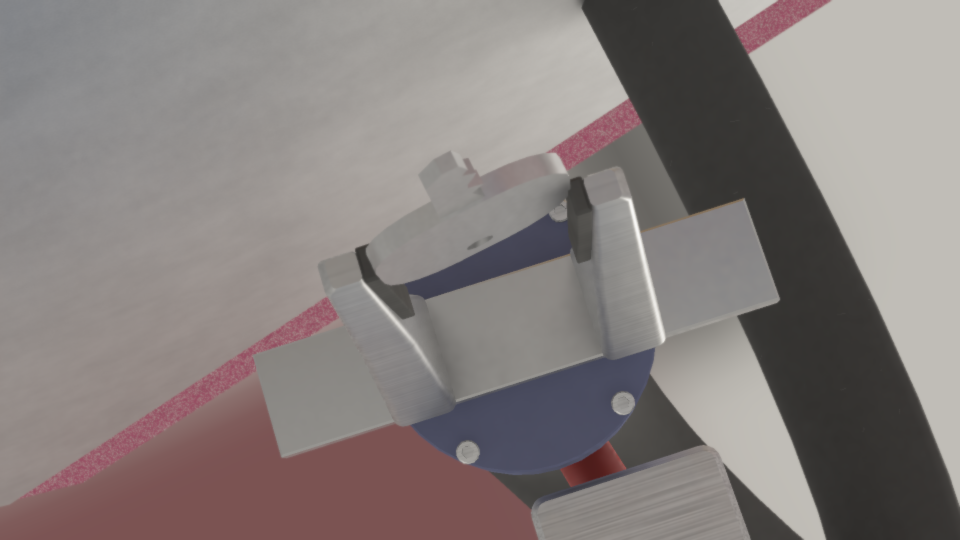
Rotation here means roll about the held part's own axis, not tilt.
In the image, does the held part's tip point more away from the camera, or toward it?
Toward
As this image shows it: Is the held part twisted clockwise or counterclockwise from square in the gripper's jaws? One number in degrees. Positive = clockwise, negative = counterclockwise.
-9
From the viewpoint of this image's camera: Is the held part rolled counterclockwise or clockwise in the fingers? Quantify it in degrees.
9 deg counterclockwise
